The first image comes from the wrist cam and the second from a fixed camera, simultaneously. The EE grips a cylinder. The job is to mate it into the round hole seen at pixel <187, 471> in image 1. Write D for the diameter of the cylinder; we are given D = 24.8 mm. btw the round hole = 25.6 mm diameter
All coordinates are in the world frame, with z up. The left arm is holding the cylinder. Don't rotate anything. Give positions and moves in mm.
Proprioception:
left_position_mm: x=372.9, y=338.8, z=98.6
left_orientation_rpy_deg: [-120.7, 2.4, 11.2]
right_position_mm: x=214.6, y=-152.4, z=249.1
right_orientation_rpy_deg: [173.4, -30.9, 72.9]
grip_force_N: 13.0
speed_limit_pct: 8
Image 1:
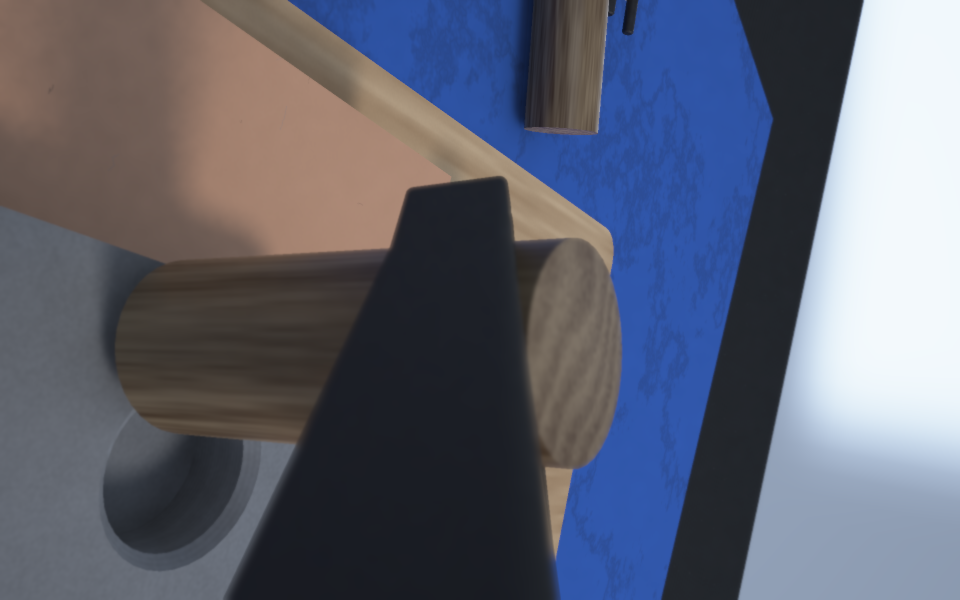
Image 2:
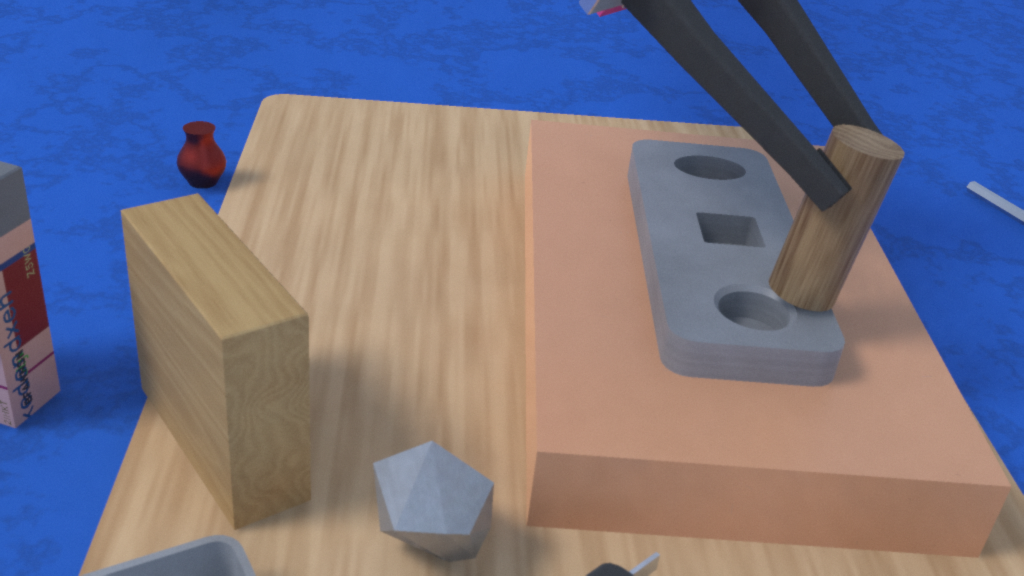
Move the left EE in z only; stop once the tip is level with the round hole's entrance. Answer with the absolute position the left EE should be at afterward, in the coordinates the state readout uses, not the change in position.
x=372.9, y=338.8, z=95.9
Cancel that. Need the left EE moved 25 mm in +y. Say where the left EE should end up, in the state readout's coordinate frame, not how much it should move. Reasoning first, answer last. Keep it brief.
Now at x=372.9, y=338.8, z=98.6
Move by x=0.0, y=25.0, z=0.0
x: 372.9 + 0.0 = 372.9
y: 338.8 + 25.0 = 363.8
z: 98.6 + 0.0 = 98.6
So: x=372.9, y=363.8, z=98.6
